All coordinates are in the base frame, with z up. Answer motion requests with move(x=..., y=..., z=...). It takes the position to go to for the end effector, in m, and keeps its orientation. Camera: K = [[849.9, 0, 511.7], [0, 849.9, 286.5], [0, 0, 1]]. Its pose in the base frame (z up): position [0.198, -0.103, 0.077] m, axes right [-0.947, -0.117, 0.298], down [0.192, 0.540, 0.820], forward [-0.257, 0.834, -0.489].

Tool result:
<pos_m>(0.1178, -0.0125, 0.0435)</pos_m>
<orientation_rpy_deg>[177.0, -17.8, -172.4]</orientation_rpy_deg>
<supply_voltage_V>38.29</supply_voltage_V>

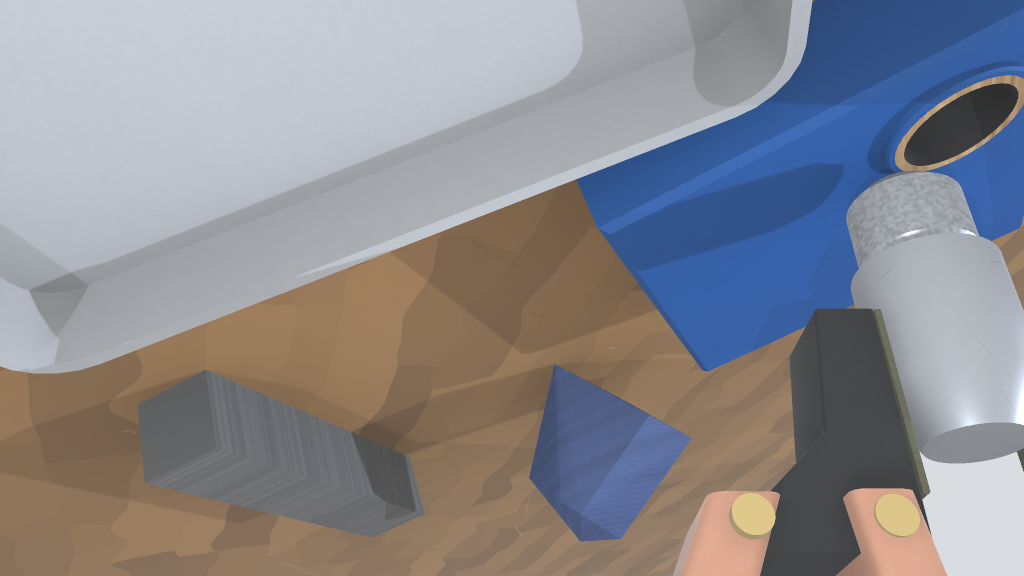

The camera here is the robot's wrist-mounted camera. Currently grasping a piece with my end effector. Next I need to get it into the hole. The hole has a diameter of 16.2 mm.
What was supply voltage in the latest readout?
38.29 V

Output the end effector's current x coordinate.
0.1178 m

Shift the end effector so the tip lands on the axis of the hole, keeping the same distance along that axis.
move(x=0.1111, y=-0.0220, z=0.0435)
